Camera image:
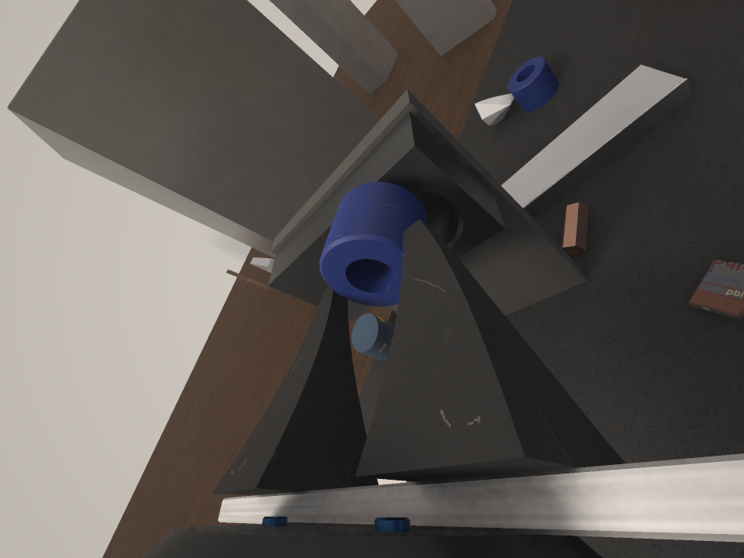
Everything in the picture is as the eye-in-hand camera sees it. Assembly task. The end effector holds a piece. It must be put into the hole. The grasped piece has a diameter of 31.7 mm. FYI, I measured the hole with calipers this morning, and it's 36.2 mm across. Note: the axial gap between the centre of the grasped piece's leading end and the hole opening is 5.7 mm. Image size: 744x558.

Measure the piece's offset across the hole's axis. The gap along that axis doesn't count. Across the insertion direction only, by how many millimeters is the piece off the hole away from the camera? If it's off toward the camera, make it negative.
-12.2 mm
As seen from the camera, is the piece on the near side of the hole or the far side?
near
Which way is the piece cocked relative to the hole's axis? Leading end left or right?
Right
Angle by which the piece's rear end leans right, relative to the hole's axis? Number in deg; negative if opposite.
-8
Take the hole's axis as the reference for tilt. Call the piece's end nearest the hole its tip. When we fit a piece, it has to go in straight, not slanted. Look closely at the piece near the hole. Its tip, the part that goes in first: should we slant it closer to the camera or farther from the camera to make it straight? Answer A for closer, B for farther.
A
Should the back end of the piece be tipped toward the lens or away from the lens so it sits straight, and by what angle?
Away from the lens, 4°
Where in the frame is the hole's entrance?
(411,232)
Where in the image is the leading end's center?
(381,221)
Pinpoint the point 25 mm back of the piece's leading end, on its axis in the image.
(371,274)
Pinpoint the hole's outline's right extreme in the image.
(458,228)
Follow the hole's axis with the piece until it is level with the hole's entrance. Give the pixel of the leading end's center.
(381,210)
